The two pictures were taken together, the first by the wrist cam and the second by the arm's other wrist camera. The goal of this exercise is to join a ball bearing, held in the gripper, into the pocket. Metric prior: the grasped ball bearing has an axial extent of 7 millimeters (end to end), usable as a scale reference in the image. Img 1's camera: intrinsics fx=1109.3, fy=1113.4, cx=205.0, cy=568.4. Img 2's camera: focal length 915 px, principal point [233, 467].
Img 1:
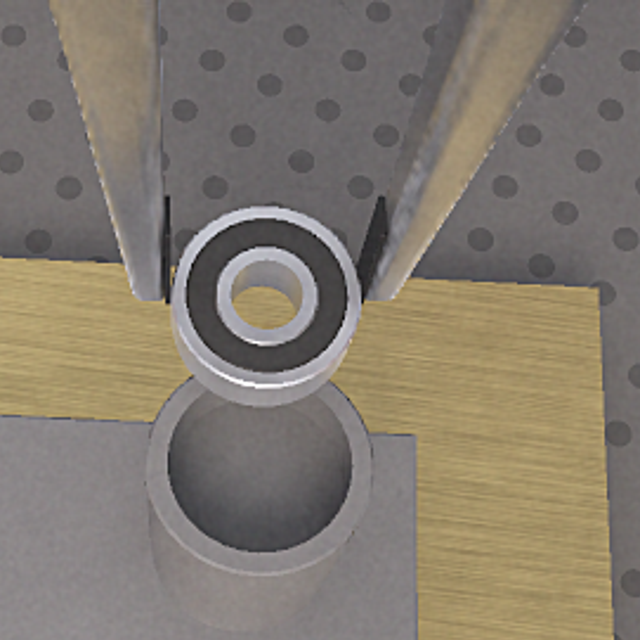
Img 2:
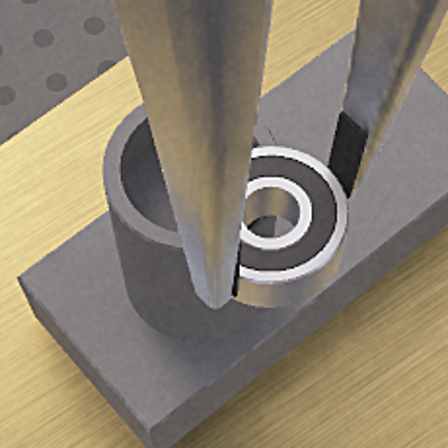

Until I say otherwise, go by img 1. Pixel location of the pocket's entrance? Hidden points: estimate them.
[260, 462]

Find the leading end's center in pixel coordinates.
[261, 318]

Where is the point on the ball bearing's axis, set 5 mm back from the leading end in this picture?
[265, 302]

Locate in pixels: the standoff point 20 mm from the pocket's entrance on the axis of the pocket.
[274, 399]

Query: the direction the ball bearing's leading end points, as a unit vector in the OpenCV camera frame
[-0.03, 0.15, 0.99]

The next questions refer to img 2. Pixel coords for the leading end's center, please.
[270, 240]

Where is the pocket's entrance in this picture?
[192, 167]

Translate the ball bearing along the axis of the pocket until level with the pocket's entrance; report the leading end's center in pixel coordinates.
[269, 246]

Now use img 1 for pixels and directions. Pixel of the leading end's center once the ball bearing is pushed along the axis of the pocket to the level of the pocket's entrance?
[260, 326]

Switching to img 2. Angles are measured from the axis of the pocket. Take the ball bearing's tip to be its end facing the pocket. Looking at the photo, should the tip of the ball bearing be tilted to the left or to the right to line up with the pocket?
To the left.

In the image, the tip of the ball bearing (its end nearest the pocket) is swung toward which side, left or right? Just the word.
right

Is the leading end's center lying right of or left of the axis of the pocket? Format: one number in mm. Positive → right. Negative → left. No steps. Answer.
12.2

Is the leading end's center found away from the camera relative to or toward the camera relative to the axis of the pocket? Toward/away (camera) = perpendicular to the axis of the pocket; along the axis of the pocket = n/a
toward

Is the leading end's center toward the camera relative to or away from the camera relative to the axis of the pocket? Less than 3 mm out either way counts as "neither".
toward

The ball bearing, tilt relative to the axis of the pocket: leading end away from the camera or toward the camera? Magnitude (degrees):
3.2° toward

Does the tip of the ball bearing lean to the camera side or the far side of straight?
It leans to the camera side, by 3.2°.
